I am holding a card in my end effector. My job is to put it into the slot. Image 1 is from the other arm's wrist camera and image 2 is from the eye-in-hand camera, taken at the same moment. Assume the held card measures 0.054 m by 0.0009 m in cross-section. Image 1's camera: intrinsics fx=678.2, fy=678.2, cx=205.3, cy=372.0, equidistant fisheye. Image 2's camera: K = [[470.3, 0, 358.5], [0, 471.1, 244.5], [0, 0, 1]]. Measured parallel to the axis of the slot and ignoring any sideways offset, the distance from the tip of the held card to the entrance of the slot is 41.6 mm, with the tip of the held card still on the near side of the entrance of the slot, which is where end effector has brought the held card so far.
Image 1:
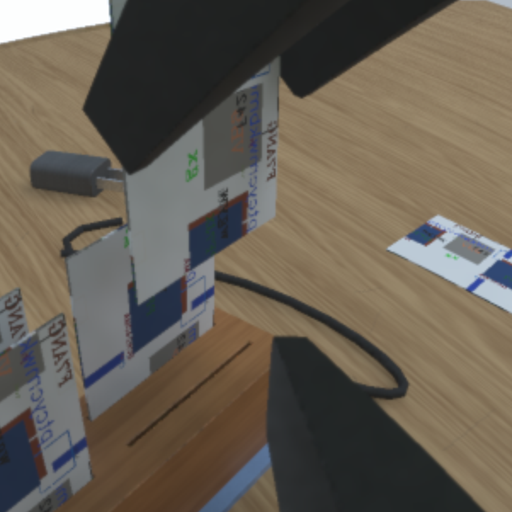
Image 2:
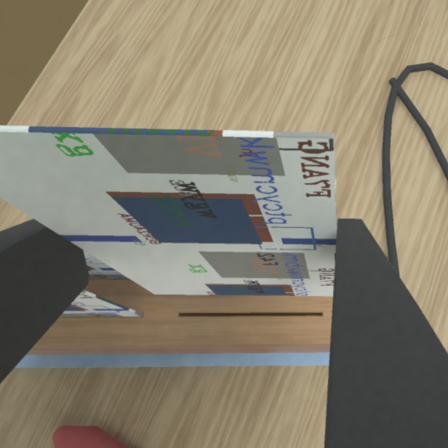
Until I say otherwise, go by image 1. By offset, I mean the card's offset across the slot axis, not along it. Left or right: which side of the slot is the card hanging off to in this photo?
right
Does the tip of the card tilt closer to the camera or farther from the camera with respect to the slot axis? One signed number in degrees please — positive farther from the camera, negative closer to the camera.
-1
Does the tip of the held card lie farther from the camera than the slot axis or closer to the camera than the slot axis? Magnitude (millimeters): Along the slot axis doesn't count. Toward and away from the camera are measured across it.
Farther, 4.7 mm
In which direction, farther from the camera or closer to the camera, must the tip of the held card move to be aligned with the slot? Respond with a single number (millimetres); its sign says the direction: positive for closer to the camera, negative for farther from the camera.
4.7
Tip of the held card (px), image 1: [212, 256]
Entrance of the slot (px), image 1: [193, 389]
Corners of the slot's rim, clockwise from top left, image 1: [129, 441], [246, 342], [249, 344], [132, 443]
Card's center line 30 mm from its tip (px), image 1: [209, 144]
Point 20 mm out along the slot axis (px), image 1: [193, 334]
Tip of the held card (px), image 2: [247, 293]
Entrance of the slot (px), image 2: [250, 314]
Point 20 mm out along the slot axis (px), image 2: [239, 304]
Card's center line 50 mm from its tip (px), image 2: [199, 233]
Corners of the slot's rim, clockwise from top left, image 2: [181, 312], [319, 312], [319, 315], [181, 316]
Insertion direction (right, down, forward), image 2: [-0.03, 0.30, 0.95]
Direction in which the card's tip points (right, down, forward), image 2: [-0.03, 0.33, 0.94]
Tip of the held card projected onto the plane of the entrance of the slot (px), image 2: [268, 316]
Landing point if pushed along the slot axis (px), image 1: [210, 378]
